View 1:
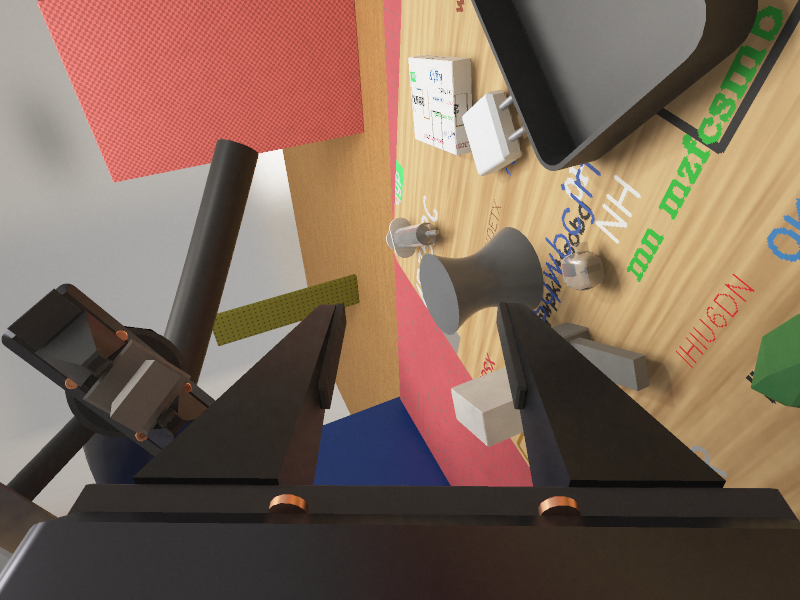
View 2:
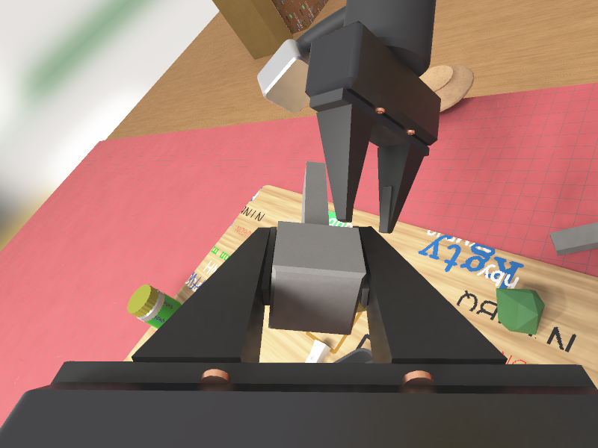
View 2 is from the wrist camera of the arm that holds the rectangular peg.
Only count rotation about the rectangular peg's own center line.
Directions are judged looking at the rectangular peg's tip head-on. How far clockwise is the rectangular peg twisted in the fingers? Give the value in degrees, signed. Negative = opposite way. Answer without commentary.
-7
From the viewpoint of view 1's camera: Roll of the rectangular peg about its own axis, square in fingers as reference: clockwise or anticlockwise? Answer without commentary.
anticlockwise
